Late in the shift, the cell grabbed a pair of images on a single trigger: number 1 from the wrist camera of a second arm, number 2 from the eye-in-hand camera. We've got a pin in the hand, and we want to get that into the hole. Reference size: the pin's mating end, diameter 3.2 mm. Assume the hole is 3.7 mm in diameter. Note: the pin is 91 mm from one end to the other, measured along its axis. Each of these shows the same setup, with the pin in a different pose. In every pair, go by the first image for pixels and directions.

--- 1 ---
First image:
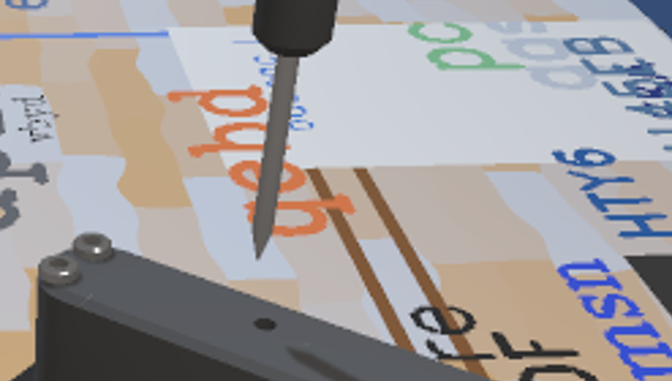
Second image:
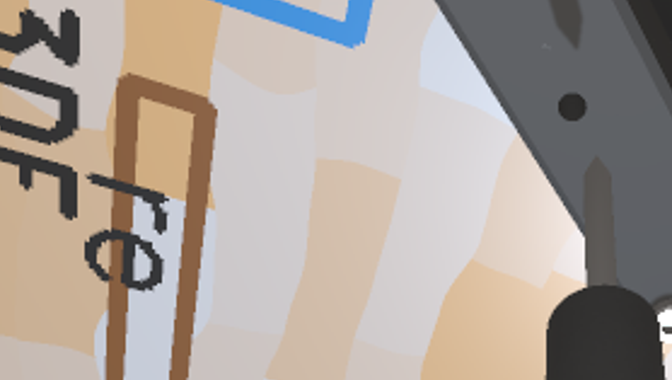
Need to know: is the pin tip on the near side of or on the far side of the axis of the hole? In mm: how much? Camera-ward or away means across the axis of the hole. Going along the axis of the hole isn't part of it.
Near side, 1.1 mm

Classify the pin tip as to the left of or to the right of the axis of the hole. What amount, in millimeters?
Left, 2.4 mm

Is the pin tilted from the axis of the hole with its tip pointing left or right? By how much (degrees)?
Left, 1.2°

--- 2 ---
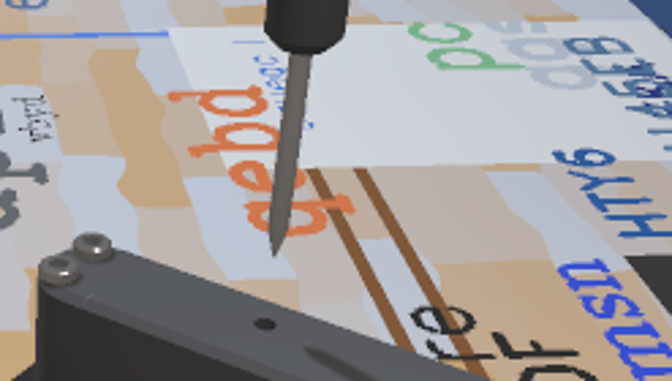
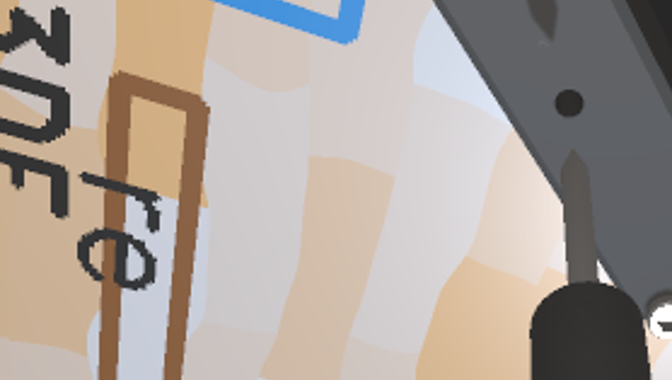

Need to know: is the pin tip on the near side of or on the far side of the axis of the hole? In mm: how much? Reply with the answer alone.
0.0 mm

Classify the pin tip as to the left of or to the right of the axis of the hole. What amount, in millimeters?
0.0 mm

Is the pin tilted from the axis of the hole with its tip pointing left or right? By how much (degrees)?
0.0°

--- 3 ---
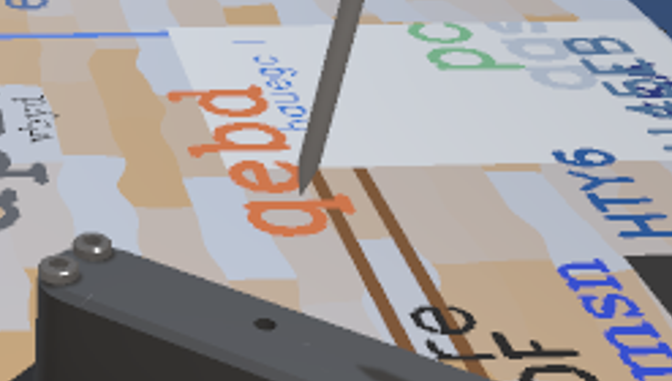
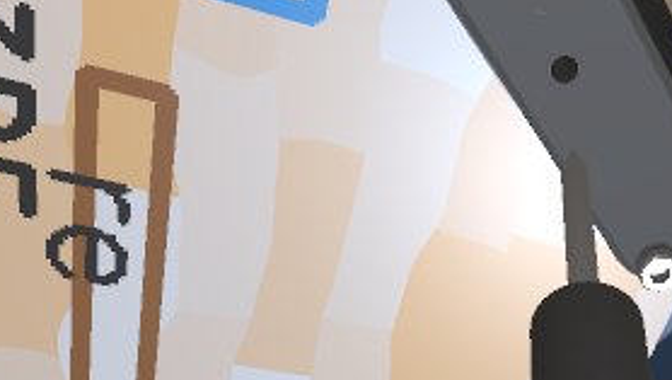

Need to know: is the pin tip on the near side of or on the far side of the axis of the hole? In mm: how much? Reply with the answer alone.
Far side, 0.8 mm

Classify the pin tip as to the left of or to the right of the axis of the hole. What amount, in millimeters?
Right, 2.6 mm

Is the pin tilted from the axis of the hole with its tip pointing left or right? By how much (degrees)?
Left, 6.5°
